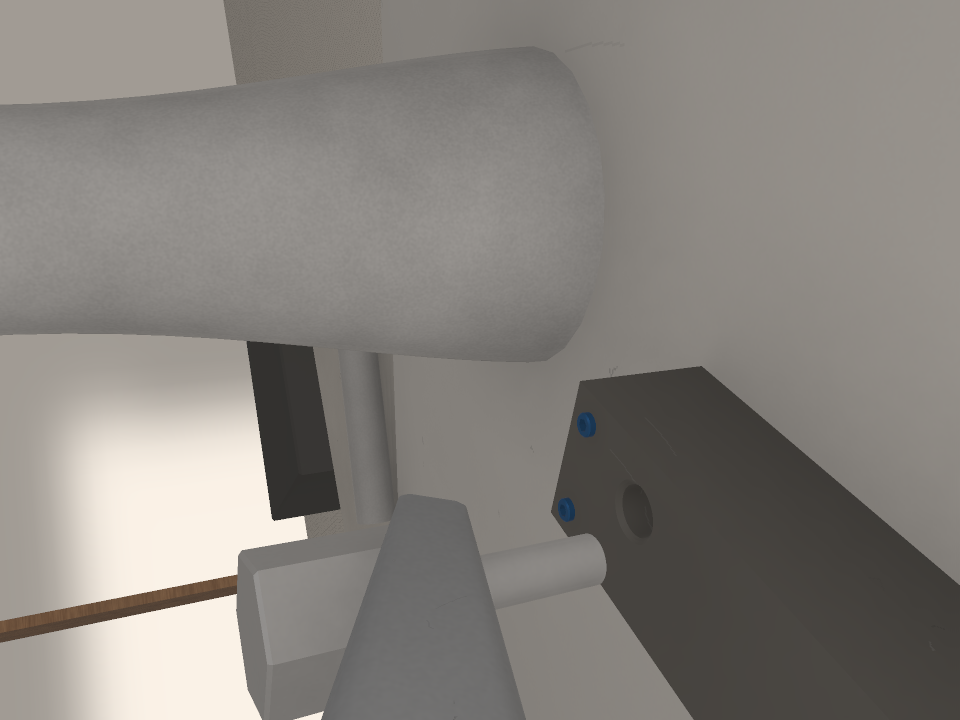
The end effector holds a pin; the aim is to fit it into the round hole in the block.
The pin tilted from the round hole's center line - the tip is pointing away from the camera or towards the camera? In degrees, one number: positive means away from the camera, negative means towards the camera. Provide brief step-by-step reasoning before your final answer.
Tip at (591, 559)
30 mm back along its center line: (401, 601)
If it were straight, that would be at (397, 603)
The difference has a component of 4.1 px towards the camera
At about 1.94 px/mm, that's 4.1 / 1.94 = 2.1 mm
Its back end leans asin(2.1 / 30) = 4° that way, so its tip points away from the camera
Answer: 4
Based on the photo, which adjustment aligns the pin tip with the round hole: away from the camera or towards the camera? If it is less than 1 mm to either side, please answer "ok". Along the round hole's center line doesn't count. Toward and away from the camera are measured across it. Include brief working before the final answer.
Tip at (591, 559), round hole at (633, 511)
Gap along the axis ≈ 11.9 mm
Pushed straight in, it lands at (657, 544)
Its miss has a component of 15.3 px towards the camera
Scale that way ≈ 3.47 px/mm
Offset = 15.3 / 3.47 = 4.4 mm
Answer: Away
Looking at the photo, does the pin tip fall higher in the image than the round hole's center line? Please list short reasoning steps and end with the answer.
Tip at (591, 559), round hole at (633, 511)
Gap along the axis ≈ 11.9 mm
Pushed straight in, it lands at (657, 544)
Its miss has a component of 36.5 px down in the image
Scale that way ≈ 6.56 px/mm
Offset = 36.5 / 6.56 = 5.6 mm
Answer: No
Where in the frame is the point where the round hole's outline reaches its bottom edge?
(640, 539)
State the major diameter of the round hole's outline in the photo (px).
56 px
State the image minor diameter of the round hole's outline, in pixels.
29 px
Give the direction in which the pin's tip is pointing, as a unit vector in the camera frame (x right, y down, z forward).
[0.89, -0.07, 0.45]
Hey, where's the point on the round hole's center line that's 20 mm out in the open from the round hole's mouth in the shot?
(522, 534)
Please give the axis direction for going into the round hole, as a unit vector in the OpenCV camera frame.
[0.92, -0.10, 0.39]
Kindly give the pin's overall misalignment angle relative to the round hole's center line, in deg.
4°
